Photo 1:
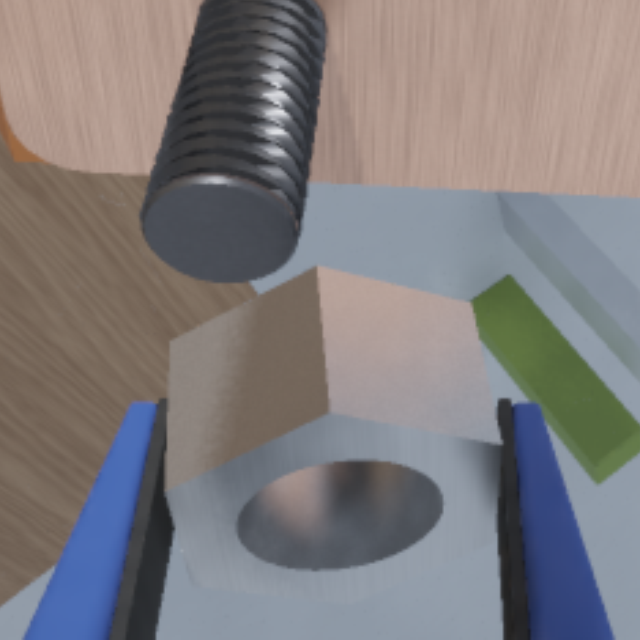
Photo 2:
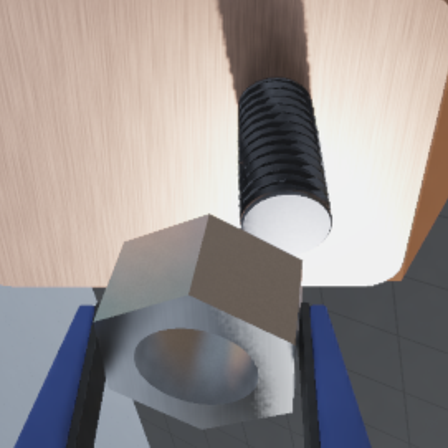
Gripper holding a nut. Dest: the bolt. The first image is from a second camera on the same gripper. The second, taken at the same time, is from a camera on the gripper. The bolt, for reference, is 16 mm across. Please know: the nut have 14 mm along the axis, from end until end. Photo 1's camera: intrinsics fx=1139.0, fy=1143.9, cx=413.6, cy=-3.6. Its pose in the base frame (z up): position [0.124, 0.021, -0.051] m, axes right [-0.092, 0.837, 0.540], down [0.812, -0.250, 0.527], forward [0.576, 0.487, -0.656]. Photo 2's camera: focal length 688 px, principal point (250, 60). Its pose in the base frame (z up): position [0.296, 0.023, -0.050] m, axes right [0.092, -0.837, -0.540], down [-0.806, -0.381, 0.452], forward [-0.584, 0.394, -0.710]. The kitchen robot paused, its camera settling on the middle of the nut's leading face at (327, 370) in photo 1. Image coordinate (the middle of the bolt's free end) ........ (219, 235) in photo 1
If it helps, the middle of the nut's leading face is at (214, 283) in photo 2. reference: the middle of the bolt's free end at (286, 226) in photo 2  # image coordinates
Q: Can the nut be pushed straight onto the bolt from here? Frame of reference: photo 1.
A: No. Swing the nut's back end 10° to the left, pivoting on its leading end. Shift the nut 11.9 mm to the left. Then slide it straight on.

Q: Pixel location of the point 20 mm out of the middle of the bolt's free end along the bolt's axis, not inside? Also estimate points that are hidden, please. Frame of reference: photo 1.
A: (179, 422)

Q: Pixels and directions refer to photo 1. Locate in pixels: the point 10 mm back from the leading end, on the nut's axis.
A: (337, 475)

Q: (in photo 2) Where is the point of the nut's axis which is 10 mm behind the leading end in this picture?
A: (201, 343)

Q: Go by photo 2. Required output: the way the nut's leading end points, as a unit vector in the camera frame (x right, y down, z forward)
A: [0.14, -0.55, 0.83]

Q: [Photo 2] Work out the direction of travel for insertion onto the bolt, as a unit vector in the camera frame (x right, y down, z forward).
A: [-0.03, -0.56, 0.83]

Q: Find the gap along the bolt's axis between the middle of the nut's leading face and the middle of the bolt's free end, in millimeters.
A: 13.0 mm

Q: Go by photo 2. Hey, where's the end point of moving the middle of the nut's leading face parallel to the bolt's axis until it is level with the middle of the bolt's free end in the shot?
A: (215, 217)

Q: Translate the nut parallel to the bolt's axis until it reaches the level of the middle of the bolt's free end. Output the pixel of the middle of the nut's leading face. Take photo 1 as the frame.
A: (339, 255)
